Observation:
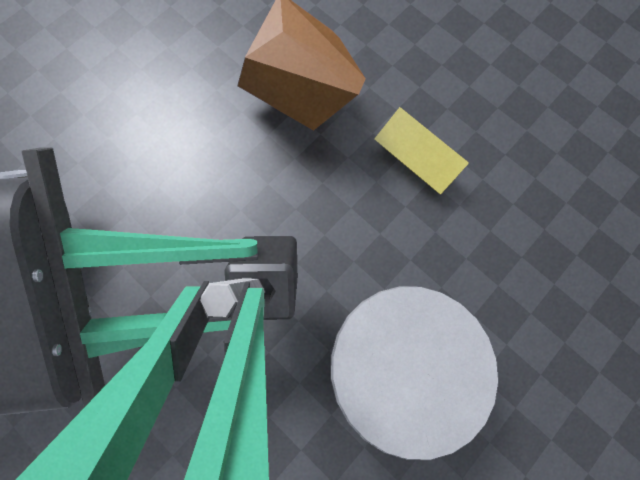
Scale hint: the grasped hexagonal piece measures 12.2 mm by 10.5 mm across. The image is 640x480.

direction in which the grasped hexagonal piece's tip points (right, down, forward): [0.06, 0.04, 1.00]
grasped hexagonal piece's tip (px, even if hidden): [251, 291]
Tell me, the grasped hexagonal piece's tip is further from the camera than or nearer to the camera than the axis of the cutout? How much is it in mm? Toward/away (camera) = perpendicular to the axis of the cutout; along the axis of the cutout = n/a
3 mm nearer
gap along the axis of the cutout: 8 mm
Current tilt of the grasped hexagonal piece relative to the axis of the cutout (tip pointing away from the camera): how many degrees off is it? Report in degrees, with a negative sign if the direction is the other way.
19
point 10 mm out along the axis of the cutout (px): [257, 301]
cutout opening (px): [260, 291]
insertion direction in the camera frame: [-0.01, -0.32, 0.95]
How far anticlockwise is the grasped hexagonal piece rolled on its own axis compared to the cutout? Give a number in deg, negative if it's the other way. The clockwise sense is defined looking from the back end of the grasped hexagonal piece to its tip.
-2
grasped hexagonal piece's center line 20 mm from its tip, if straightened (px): [243, 313]
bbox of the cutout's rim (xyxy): [245, 278, 275, 303]
